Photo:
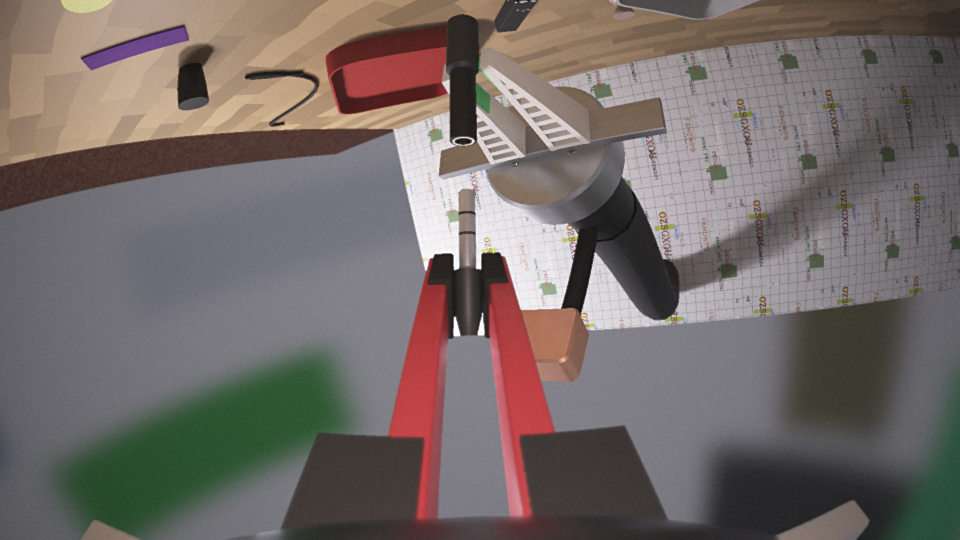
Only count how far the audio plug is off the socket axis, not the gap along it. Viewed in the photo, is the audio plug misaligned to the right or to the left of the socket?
Right
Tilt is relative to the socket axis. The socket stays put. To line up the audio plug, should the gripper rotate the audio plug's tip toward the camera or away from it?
Rotate the tip 3.8° toward the camera.
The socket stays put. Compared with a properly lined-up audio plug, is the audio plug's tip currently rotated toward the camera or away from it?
The tip is rotated 3.8° away from the camera.
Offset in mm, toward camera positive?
-2 mm
